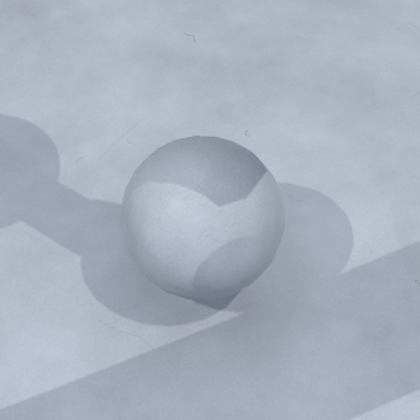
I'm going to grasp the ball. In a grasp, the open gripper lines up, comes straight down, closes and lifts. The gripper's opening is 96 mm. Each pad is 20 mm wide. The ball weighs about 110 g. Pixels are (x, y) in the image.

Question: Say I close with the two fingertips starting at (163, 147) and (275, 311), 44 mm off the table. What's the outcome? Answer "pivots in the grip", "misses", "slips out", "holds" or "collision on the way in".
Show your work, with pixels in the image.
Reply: Way in: clear.
The fingers overlap it by 27 mm from their tips.
Width at the pads: 67 mm
Once gripped, the pads press on it about 10° from head-on.
Weight: about 110 g
Center of mass: (202, 218), 1 mm horizontally from the middle of where it's gripped
The pads can hold that.
Answer: holds
